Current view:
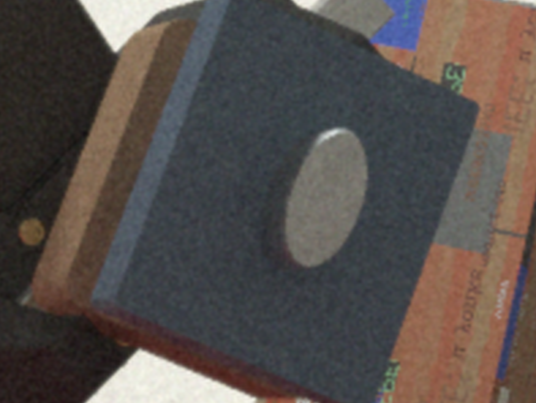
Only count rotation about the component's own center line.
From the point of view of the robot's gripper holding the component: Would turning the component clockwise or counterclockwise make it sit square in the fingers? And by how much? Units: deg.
counterclockwise, 24°
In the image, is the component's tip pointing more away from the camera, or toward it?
toward
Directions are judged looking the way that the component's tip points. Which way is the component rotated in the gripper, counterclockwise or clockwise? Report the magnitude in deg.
clockwise, 24°
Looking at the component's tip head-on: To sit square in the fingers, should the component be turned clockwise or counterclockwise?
clockwise
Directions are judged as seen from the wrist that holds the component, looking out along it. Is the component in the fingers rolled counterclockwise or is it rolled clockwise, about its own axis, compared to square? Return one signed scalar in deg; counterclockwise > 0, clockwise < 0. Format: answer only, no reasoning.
-24
